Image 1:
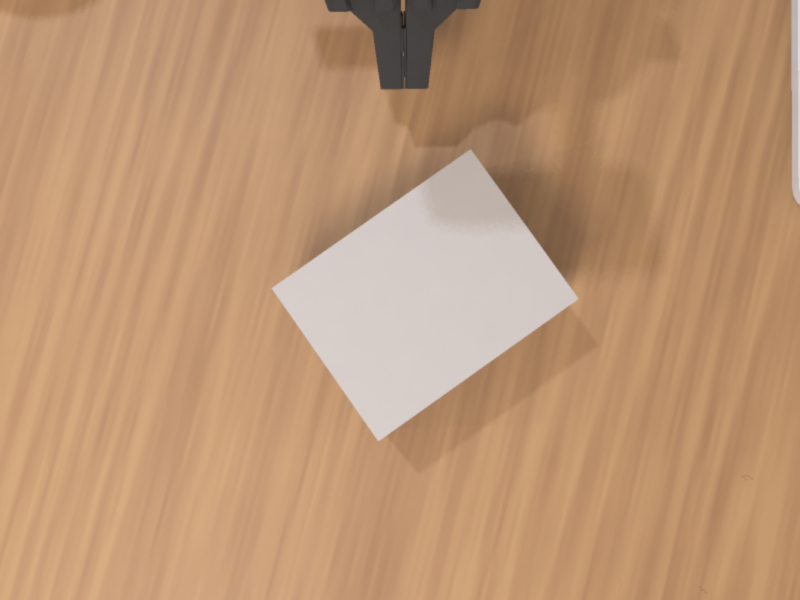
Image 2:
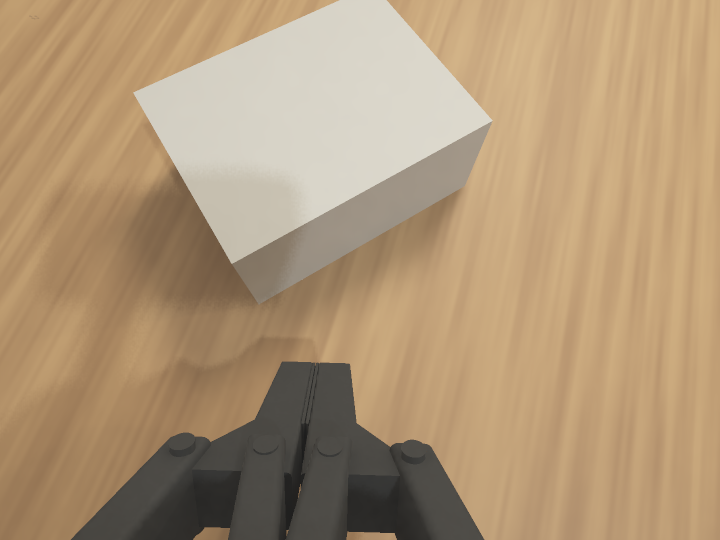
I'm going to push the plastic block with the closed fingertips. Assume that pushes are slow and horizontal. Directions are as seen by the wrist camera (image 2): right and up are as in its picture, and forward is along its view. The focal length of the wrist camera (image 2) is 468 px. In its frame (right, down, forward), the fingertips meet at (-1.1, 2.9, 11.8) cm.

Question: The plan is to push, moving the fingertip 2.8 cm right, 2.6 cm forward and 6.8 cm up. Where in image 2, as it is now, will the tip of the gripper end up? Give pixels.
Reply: (414, 144)

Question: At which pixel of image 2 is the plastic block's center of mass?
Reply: (316, 144)

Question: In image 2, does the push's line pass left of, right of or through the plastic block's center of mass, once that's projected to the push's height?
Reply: Right of it

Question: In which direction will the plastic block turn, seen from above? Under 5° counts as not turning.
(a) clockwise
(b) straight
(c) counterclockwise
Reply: c

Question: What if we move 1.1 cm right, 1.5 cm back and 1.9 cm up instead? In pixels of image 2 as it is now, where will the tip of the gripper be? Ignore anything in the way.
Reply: (361, 317)

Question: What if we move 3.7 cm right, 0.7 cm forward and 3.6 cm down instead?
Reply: (455, 514)

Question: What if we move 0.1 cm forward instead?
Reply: (316, 385)

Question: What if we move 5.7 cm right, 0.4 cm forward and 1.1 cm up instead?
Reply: (535, 341)
